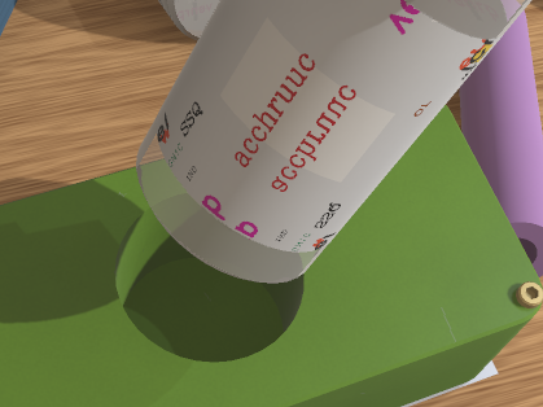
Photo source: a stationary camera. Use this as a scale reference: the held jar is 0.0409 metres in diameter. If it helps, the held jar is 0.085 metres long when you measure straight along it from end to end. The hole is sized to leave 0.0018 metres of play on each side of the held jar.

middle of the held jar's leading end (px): [224, 209]
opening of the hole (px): [210, 274]
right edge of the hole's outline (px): [303, 290]
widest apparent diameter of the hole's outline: 190 px
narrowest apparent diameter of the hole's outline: 169 px
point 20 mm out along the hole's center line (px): [217, 228]

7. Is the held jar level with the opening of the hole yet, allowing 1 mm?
no
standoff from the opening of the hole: 29 mm
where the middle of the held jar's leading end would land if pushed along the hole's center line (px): [213, 279]

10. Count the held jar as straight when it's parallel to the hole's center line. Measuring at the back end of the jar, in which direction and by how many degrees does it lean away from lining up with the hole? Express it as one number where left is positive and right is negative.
-21°

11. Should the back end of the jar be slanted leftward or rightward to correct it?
It should be slanted leftward.

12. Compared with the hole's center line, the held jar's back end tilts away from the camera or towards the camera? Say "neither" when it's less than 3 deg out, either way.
away

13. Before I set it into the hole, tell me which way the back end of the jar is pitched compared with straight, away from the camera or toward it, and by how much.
Away from the camera by 21°

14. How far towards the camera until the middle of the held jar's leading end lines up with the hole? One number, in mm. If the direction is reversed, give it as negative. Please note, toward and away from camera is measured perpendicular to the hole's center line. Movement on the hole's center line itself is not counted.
-1

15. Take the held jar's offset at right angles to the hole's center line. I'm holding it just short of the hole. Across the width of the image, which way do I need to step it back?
To the left.

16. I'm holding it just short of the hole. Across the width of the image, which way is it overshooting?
To the right.
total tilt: 30 deg
